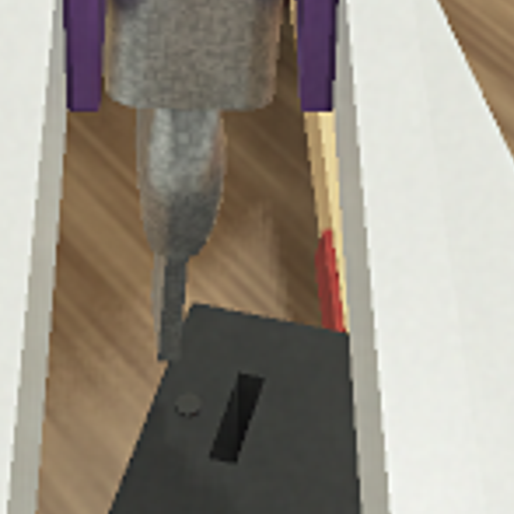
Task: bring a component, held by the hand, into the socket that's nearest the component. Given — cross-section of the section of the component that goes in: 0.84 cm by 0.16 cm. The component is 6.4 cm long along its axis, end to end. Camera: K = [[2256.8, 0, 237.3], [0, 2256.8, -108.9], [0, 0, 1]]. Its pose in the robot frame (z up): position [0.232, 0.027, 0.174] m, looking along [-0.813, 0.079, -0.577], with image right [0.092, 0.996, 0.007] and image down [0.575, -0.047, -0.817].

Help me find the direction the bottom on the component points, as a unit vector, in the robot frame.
[0.20, -0.09, -0.97]
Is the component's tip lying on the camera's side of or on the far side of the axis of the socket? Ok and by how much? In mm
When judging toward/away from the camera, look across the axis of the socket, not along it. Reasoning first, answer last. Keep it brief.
Bottom at (164, 330), socket at (237, 417)
Gap along the axis ≈ 7.7 mm
Pushed straight in, it lands at (165, 401)
Its miss has a component of 17.1 px away from the camera
Scale that way ≈ 9.95 px/mm
Offset = 17.1 / 9.95 = 1.7 mm
Answer: far side, 1.7 mm
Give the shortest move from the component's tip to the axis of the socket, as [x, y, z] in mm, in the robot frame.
[2.1, 5.3, 0.0]
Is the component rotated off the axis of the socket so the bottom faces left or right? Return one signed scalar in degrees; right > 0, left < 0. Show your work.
Bottom at (164, 330)
20 mm back along its center line: (183, 95)
If it were straight, that would be at (161, 129)
The difference has a component of 21.7 px right
At about 14.12 px/mm, that's 21.7 / 14.12 = 1.5 mm
Its top leans asin(1.5 / 20) = 4° that way, so its bottom points left
Answer: -4
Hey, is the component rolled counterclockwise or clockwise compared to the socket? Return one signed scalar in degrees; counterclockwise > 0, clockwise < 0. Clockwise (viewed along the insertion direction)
20
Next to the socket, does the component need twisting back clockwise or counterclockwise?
clockwise
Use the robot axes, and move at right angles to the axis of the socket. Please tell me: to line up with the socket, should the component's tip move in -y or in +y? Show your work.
Move right ≈ 5.5 mm, along [0.08, 1.00, 0.00]
Move away from the camera ≈ -1.7 mm, along [-1.00, 0.08, 0.00]
y: 5.5 × 1.0 + -1.7 × 0.08 = 5.4 mm
Answer: +y
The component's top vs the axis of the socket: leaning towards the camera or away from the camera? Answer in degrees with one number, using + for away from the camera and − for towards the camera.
12
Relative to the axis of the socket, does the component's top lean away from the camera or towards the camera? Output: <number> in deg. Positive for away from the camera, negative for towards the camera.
12
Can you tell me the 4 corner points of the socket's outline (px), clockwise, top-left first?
(238, 372), (265, 378), (235, 464), (207, 458)
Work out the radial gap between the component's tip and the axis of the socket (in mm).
5.7 mm
